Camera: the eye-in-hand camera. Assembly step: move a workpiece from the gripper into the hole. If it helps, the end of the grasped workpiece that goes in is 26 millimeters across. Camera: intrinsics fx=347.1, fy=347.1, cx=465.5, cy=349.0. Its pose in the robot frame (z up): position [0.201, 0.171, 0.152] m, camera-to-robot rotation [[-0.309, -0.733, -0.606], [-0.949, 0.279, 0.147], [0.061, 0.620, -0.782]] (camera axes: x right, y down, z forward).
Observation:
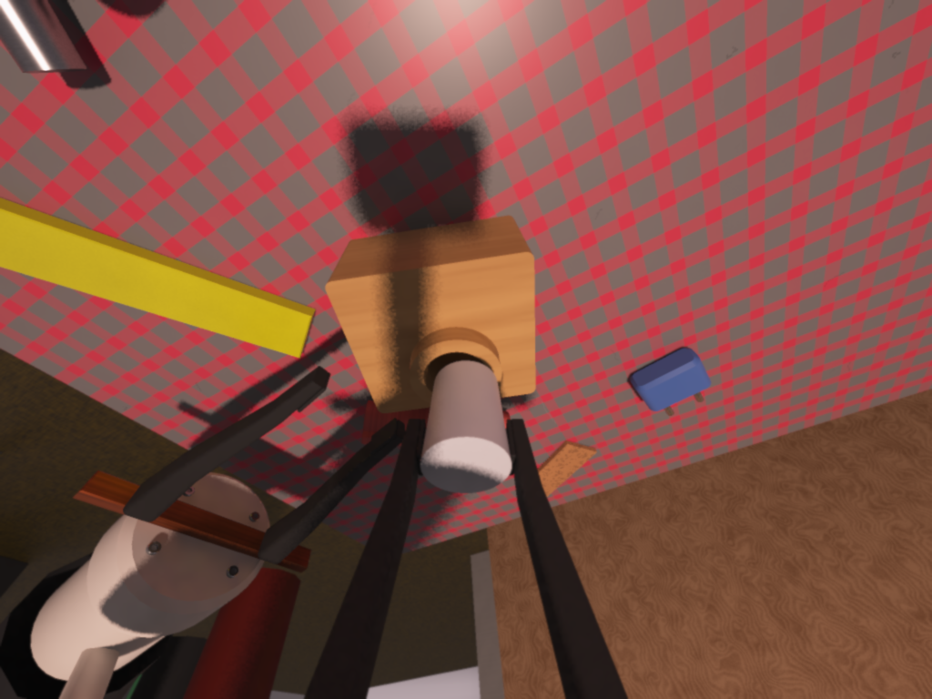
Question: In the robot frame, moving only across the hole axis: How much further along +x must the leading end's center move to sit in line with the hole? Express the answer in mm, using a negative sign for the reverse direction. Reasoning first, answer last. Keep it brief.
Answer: Move right ≈ -3.8 mm, along [-0.27, -0.96, 0.00]
Move to the far side ≈ 1.2 mm, along [-0.96, 0.27, 0.00]
x: -3.8 × -0.27 + 1.2 × -0.96 = -0.1 mm
Final answer: -0.1
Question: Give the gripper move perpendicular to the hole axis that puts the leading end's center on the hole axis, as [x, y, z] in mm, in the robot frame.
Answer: [-0.1, 4.0, 0.0]
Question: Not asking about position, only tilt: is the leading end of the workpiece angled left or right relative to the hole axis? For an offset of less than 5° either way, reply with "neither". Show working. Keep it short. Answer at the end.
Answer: Leading end at (466, 385)
30 mm back along its center line: (466, 448)
If it were straight, that would be at (471, 451)
The difference has a component of 5.5 px left
At about 3.12 px/mm, that's 5.5 / 3.12 = 1.8 mm
Its tail end leans asin(1.8 / 30) = 3° that way, so its leading end points right
Final answer: neither
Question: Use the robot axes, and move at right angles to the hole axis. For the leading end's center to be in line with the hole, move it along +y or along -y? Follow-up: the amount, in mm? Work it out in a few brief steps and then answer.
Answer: Move right ≈ -3.8 mm, along [-0.27, -0.96, 0.00]
Move to the far side ≈ 1.2 mm, along [-0.96, 0.27, 0.00]
y: -3.8 × -0.96 + 1.2 × 0.27 = 4.0 mm
Final answer: 4.0 mm +y
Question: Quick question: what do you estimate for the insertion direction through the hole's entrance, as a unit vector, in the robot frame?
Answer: [0.00, 0.00, -1.00]
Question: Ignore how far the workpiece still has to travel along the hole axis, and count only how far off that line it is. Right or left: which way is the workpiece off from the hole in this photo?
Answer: It's off to the right.
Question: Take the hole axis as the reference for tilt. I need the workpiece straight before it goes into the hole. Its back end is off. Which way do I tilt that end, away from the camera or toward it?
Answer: Away from the camera.
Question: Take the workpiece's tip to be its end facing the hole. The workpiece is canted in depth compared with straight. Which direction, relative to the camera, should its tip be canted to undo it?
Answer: Toward the camera
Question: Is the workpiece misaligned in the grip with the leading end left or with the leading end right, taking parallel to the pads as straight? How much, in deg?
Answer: 0°
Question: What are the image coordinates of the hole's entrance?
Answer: (455, 376)
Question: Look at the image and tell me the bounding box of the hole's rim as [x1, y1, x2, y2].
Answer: [423, 351, 487, 399]
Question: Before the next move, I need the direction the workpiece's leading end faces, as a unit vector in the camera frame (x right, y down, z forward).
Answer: [0.00, -0.58, 0.81]
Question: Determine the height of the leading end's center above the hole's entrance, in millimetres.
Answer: 6.8
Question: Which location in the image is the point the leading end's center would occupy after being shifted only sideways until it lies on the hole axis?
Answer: (456, 388)
